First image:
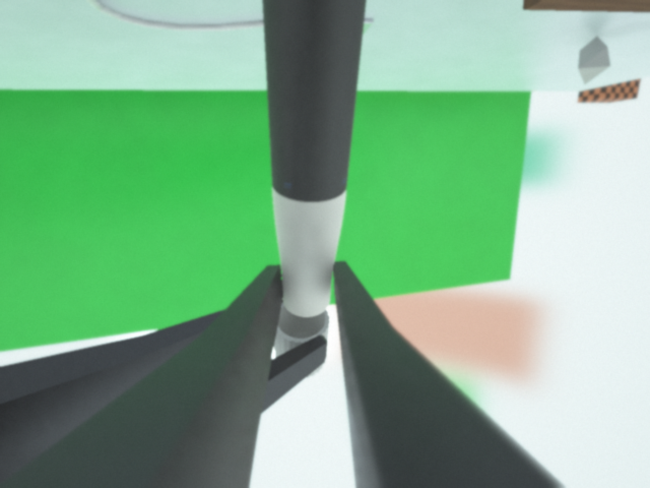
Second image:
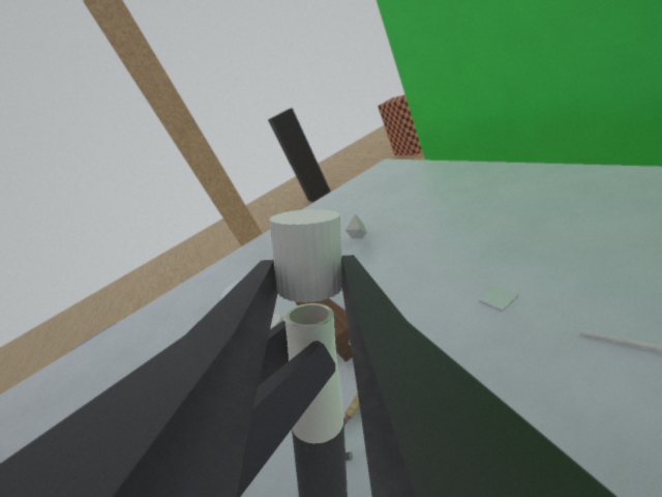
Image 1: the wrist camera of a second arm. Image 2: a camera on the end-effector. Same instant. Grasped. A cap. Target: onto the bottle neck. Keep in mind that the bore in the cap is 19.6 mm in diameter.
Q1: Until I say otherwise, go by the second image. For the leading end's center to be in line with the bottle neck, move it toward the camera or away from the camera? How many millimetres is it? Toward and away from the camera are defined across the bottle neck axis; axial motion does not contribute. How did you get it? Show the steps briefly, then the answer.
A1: The second image: leading end at (310, 287), bottle neck at (309, 314)
The first image: leading end at (301, 318), bottle neck at (306, 299)
Let g be the gap along the axis, d the offset away from the second image's camera, and s the offset to the right in the second image
s ≈ 1.1 mm
In the second image it looks 9.2 mm out along the axis: 0.88 g + 0.47 d = 9.2
In the first image it looks -1.9 mm across the axis (right is positive): 0.85 d - 0.52 s = -1.9
Solving: g = 11.3 mm, d = -1.6 mm
Answer: Away, 1.6 mm
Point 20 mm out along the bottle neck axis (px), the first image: (305, 331)
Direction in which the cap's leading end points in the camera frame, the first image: [0.05, -0.79, -0.61]
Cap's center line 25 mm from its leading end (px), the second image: (305, 217)
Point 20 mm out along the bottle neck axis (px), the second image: (305, 262)
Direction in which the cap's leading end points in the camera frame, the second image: [0.05, 0.95, 0.30]
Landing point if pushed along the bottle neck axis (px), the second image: (312, 316)
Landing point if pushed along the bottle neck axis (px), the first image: (301, 298)
